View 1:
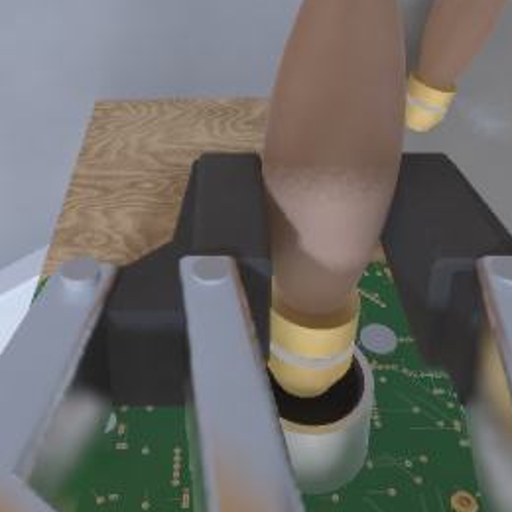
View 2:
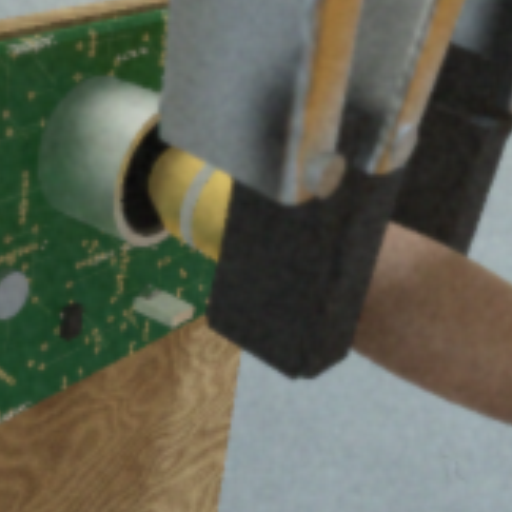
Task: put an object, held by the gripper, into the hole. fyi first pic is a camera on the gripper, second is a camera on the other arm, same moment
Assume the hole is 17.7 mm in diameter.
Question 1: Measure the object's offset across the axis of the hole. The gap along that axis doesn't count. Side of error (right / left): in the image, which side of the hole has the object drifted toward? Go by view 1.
Left
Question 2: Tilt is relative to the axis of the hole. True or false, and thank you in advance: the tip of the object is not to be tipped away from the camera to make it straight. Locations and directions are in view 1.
False
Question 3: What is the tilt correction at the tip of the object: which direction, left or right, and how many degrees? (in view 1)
Right, 4°
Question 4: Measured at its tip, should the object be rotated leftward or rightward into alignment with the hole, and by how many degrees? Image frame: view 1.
Rightward, 4°
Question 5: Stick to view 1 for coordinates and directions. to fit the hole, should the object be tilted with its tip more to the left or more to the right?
right
